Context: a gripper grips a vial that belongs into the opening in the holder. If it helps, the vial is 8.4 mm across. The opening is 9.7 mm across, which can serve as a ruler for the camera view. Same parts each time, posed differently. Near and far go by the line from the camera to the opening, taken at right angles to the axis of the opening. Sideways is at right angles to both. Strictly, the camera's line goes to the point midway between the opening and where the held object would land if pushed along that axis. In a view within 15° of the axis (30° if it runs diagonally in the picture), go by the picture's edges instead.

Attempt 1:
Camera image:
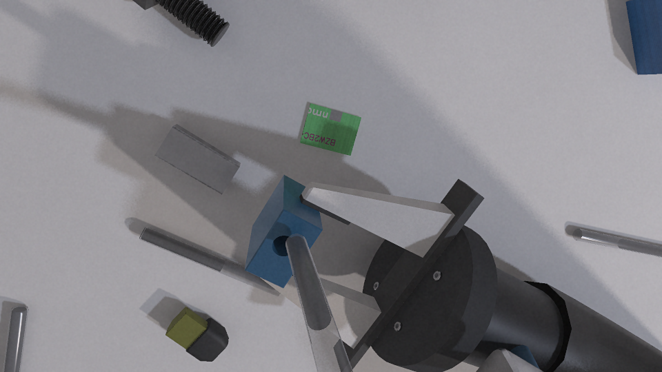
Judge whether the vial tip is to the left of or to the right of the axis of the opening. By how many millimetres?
4.9 mm right
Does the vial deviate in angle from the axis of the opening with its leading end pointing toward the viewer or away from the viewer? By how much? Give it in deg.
0°

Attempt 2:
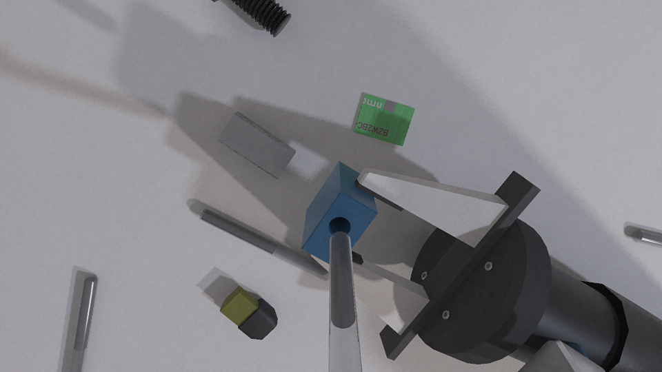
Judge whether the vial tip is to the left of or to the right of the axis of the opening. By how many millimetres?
0.0 mm
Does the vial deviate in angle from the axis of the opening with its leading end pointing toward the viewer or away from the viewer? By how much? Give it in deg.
0°

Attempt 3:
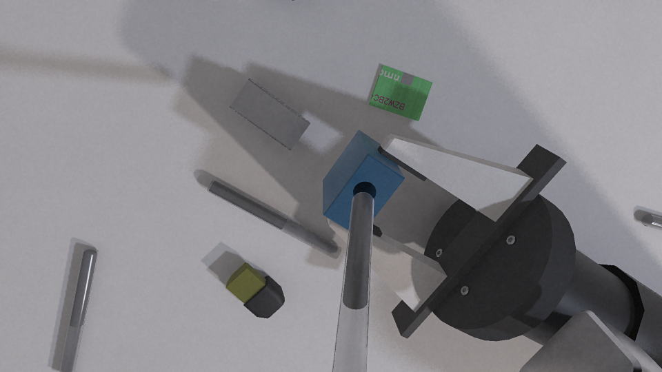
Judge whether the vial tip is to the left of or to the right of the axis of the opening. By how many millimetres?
1.3 mm left
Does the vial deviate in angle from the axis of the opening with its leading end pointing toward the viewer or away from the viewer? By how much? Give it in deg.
11° toward

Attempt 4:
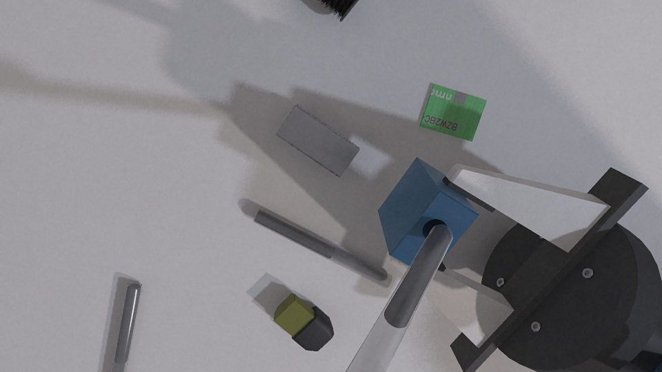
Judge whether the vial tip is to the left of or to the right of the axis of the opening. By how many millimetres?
2.0 mm right

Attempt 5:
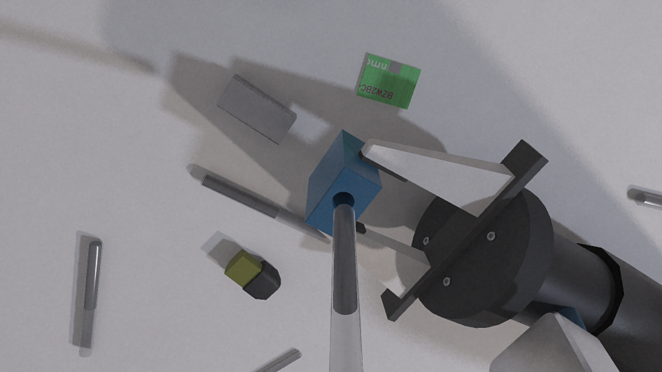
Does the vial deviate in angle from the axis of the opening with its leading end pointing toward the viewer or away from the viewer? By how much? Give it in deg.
2° toward

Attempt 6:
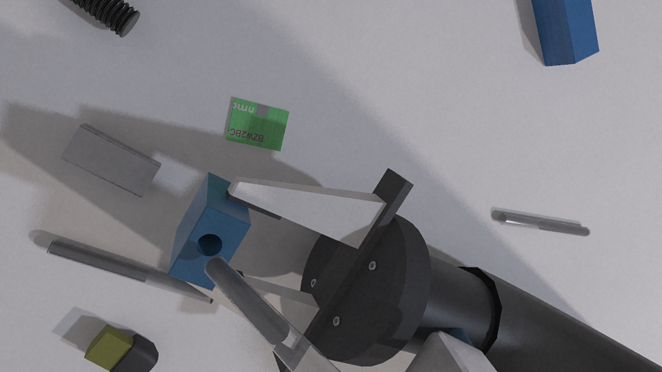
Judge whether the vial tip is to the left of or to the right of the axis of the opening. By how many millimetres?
1.7 mm right
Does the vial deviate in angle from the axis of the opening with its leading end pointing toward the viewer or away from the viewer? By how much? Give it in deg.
4° away

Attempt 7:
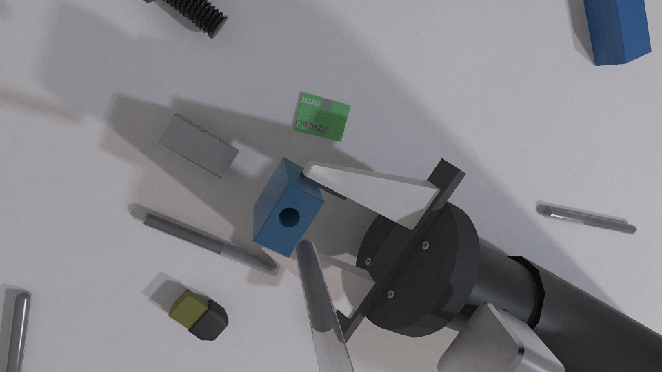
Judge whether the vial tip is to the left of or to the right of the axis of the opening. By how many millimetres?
3.8 mm right
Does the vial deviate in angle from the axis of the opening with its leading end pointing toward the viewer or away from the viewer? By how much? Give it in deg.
1° away

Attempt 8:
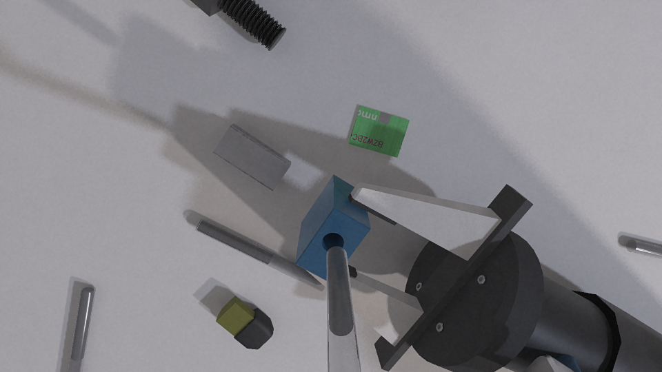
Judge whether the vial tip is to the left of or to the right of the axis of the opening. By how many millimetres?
1.5 mm right
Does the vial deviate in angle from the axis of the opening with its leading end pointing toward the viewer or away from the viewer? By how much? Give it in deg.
5° away
